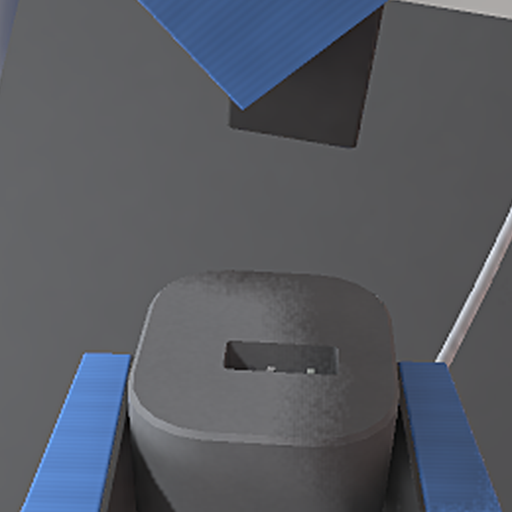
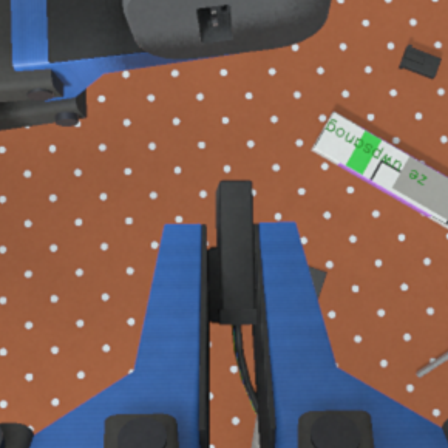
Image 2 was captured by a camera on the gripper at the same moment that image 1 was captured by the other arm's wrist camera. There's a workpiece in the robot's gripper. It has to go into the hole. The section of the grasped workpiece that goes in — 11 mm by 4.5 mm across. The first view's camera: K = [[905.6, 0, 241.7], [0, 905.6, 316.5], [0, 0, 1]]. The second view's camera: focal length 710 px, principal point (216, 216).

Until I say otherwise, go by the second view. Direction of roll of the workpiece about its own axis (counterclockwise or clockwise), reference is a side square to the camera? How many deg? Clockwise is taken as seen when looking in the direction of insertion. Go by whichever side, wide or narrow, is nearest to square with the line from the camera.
Clockwise, 4°

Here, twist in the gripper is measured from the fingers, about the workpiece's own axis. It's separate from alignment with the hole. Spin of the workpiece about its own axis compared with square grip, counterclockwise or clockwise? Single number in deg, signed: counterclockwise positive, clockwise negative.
-3

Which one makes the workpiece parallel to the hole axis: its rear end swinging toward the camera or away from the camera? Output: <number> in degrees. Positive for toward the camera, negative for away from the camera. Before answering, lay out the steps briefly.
If it were straight, the workpiece would be seen about 77° from end-on
It's seen about 82° from end-on
Its rear end leans 82 - 77 = 5° away from the camera, so its leading end points toward the camera
So: 5

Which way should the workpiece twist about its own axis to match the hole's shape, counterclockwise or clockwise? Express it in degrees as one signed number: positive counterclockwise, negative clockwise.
6

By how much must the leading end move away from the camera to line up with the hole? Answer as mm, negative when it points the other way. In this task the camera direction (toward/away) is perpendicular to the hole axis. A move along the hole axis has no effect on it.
-0.1

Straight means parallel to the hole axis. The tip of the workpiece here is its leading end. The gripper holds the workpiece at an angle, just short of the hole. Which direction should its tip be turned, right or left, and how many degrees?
Left, 5 degrees

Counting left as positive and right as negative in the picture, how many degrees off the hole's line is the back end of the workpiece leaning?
5°

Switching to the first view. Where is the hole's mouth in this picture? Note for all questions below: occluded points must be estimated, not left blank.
(281, 357)

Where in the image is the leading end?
(293, 128)

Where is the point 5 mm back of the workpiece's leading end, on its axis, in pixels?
(301, 72)

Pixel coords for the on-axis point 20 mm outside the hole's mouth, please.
(290, 174)

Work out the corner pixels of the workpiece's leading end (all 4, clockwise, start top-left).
(235, 105), (359, 127), (355, 151), (225, 129)

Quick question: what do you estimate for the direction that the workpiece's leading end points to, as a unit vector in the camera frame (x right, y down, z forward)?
[-0.10, 0.77, 0.63]

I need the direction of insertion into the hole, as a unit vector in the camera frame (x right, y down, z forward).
[-0.02, 0.83, 0.56]

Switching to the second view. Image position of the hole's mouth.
(215, 24)

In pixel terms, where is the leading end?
(232, 185)

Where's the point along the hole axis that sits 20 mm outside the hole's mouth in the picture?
(229, 155)

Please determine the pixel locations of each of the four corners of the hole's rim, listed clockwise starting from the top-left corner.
(195, 8), (230, 4), (232, 39), (201, 43)

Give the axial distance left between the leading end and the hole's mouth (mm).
24.3 mm

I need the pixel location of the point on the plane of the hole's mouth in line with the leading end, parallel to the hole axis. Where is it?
(215, 25)

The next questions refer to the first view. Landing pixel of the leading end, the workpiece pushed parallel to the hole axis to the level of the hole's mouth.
(282, 357)
